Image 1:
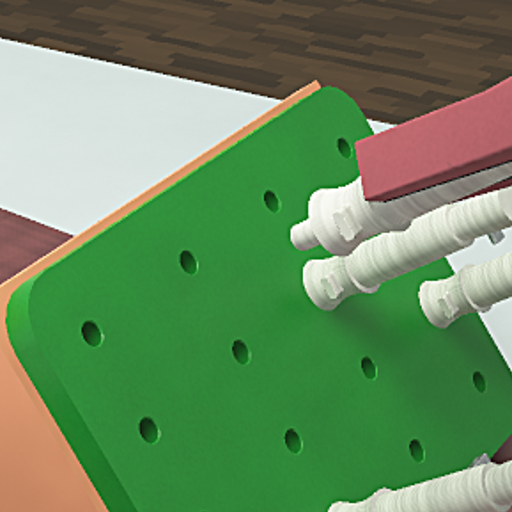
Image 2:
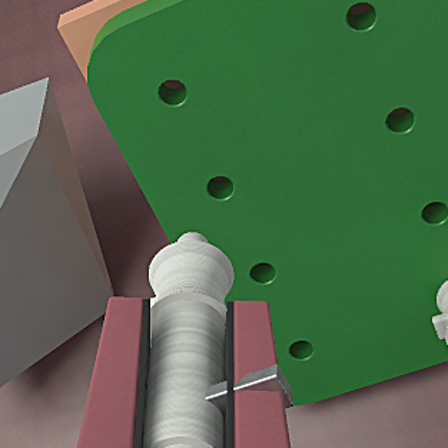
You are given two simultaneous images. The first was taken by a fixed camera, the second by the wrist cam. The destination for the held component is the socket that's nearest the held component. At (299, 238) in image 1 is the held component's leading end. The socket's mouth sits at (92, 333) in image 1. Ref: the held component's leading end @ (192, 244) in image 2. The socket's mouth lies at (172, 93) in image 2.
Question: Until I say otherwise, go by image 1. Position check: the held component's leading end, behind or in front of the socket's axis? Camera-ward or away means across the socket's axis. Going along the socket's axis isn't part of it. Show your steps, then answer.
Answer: Image 1: tip at (299, 238), socket at (92, 333)
Image 2: tip at (192, 244), socket at (172, 93)
Let g be the gap along the axis, d the offset away from image 1's camera, and s the offset downward in image 1
s ≈ 0.4 mm
In image 1 it looks 38.2 mm out along the axis: 0.72 g + 0.69 d = 38.2
In image 2 it looks 4.2 mm across the axis (right is positive): 0.94 d + 0.35 s = 4.2
Solving: g = 48.9 mm, d = 4.3 mm
Answer: Behind
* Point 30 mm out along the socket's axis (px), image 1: (204, 280)
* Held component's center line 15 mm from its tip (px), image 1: (368, 206)
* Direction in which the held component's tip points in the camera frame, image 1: [-0.60, 0.31, 0.74]
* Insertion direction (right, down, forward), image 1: [-0.61, 0.32, 0.73]
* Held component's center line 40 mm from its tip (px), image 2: (183, 439)
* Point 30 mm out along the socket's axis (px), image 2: (167, 181)
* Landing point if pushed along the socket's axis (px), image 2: (197, 89)
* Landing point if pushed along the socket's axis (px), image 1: (107, 328)
